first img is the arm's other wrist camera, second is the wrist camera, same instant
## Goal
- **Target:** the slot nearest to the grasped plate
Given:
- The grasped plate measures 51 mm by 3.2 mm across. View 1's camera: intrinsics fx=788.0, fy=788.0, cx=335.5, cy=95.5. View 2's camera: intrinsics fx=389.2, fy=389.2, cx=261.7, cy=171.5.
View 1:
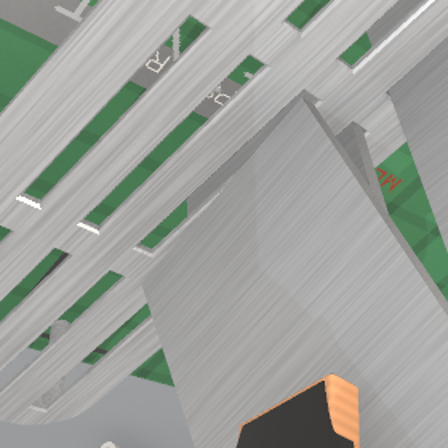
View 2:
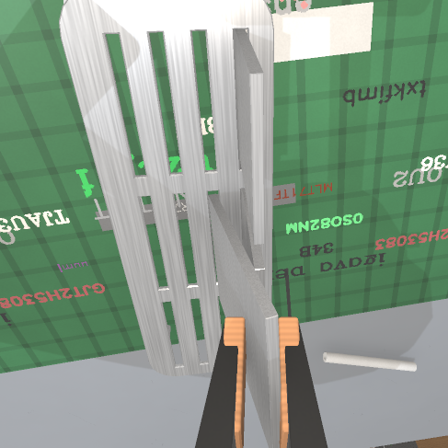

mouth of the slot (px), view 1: (223,179)
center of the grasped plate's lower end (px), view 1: (224,195)
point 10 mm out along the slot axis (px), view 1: (226,216)
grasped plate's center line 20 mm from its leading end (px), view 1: (260,271)
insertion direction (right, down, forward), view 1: [-0.17, -0.62, 0.76]
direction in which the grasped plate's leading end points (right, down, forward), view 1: [-0.42, -0.58, 0.70]
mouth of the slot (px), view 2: (217,241)
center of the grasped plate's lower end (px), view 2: (217,248)
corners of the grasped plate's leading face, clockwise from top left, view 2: (208,194), (216,193), (226,296), (219,298)
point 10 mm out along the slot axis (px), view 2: (218,257)
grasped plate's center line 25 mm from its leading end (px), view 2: (231,284)
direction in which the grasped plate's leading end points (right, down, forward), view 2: [-0.31, -0.35, 0.89]
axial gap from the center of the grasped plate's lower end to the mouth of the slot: 5 mm
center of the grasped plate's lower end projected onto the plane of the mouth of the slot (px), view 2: (217,241)
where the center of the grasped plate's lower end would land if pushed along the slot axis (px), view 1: (222,178)
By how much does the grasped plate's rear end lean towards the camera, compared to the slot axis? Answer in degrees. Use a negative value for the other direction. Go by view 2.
+10
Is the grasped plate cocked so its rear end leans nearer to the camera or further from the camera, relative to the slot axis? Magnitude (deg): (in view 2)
10 degrees nearer
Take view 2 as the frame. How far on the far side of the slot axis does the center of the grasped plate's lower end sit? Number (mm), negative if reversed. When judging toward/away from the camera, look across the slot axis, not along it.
0
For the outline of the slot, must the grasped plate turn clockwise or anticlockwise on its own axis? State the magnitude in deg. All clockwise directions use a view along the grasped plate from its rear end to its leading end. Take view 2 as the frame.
0 degrees
